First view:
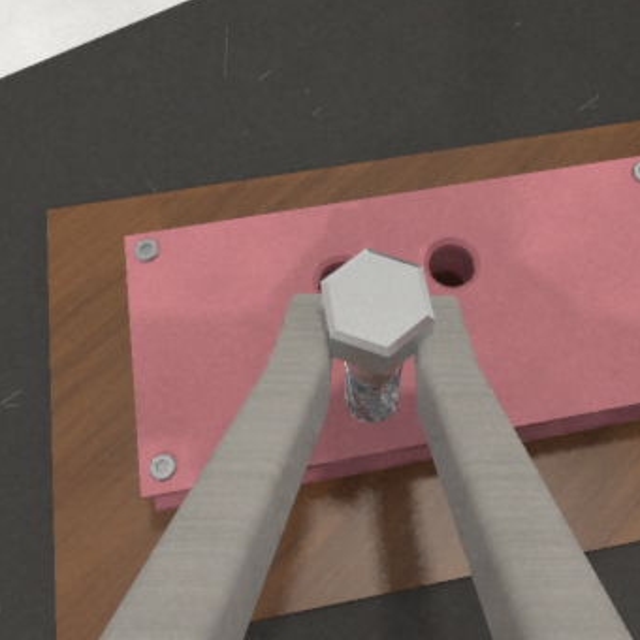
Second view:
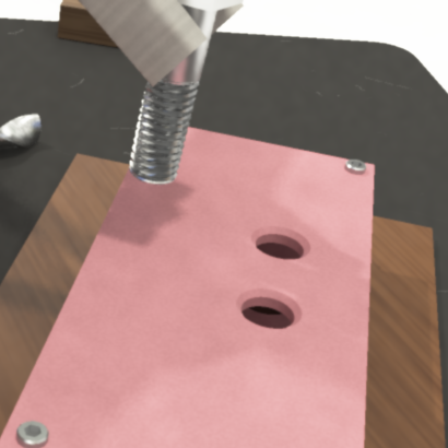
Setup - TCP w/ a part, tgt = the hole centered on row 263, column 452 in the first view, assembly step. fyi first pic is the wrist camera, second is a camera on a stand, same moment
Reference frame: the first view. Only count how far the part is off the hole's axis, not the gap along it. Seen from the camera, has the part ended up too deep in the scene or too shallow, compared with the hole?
Too shallow
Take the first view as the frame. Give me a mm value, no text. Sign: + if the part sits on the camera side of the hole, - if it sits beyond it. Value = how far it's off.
41
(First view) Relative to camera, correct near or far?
Far
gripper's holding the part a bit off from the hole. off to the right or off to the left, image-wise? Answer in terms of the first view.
to the left
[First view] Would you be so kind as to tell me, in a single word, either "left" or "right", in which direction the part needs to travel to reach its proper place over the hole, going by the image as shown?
right
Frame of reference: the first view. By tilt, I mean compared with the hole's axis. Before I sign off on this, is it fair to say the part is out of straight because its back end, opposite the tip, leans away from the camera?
Yes
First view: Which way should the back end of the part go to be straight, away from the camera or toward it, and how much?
Toward the camera, 4 degrees.
